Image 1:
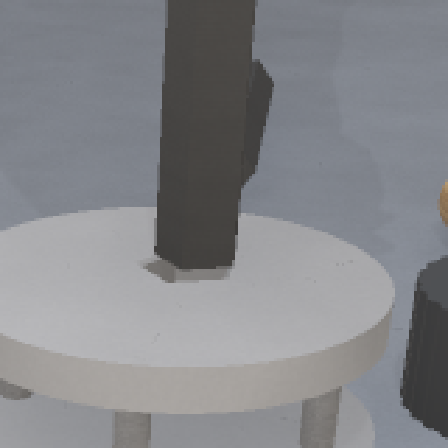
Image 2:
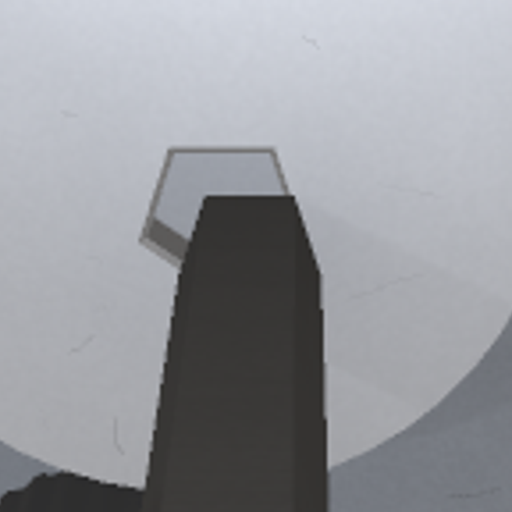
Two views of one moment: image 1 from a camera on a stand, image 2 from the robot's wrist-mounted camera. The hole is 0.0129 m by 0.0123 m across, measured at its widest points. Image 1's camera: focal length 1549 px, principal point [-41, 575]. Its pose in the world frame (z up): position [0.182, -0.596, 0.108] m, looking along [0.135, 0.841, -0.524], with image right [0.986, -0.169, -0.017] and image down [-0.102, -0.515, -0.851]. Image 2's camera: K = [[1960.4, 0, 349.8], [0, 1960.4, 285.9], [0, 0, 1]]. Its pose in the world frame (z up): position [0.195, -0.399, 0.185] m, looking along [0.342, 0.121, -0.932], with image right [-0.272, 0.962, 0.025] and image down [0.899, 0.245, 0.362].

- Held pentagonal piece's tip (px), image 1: [198, 255]
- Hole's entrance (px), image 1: [187, 265]
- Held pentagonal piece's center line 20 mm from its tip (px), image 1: [207, 117]
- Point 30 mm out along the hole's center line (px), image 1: [201, 50]
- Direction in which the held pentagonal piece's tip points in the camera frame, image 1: [0.02, 0.85, 0.52]
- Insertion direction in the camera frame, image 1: [0.02, 0.85, 0.52]
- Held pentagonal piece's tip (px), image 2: [249, 253]
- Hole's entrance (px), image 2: [222, 217]
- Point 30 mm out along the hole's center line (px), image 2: [207, 357]
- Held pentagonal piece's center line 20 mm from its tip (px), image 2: [243, 345]
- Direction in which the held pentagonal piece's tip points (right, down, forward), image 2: [-0.03, -0.36, 0.93]
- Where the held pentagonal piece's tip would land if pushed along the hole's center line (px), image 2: [249, 253]
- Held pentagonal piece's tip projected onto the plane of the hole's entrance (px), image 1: [198, 256]
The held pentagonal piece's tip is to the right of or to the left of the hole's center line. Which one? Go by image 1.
Right
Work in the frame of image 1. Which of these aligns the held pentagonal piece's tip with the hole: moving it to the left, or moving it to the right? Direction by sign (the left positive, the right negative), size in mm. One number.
1.5
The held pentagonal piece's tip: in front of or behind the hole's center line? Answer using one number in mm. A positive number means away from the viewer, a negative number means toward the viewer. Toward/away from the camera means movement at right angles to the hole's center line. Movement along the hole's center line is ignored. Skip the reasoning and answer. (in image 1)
3.7
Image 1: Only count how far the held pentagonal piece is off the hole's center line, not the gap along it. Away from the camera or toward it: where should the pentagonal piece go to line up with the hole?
Toward it
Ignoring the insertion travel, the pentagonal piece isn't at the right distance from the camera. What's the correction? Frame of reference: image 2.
Bring it closer to the camera.
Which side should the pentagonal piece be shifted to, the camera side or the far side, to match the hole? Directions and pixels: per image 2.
The camera side, 3.0 mm.
